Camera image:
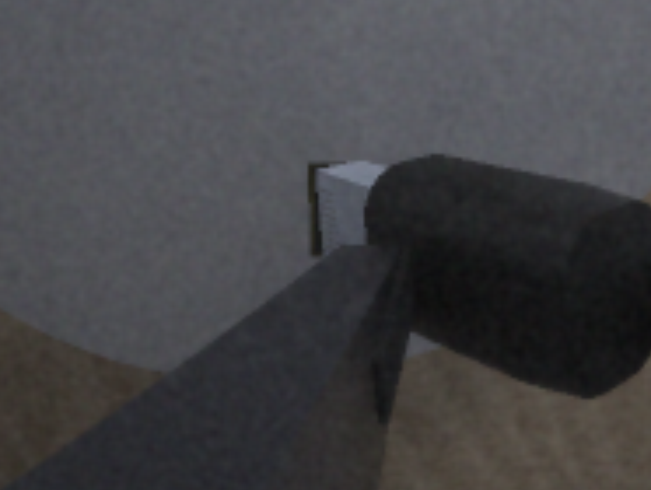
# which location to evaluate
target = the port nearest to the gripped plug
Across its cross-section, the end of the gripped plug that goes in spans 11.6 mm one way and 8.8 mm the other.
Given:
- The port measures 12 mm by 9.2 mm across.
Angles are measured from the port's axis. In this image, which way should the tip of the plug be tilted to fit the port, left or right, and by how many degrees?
Right, 32 degrees

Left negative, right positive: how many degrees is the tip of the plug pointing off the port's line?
-32°

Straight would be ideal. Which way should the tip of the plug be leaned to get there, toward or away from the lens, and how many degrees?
Toward the lens, 5°

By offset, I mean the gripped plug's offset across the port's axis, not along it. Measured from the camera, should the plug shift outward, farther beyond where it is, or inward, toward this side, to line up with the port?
Outward
